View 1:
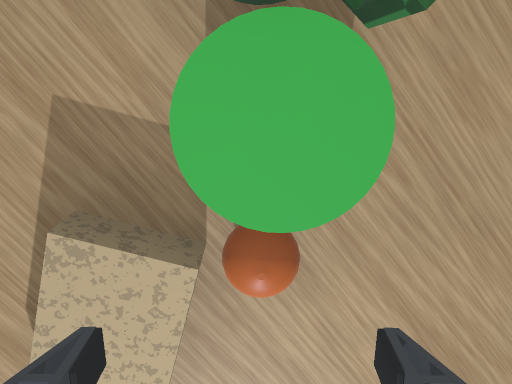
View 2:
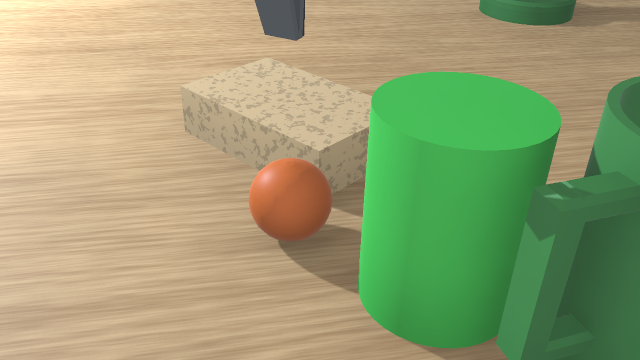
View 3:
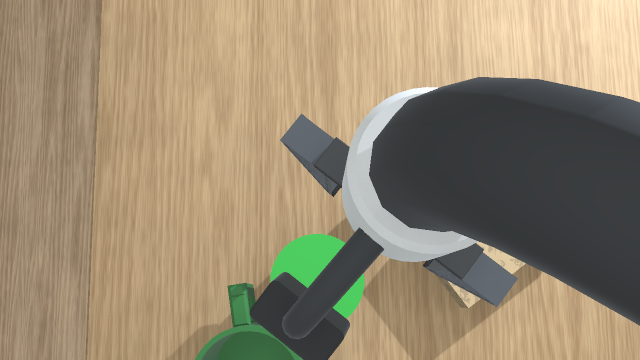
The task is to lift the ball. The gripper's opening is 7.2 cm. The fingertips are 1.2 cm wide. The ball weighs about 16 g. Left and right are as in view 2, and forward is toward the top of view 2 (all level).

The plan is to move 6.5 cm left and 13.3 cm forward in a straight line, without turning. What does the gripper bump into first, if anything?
Nothing
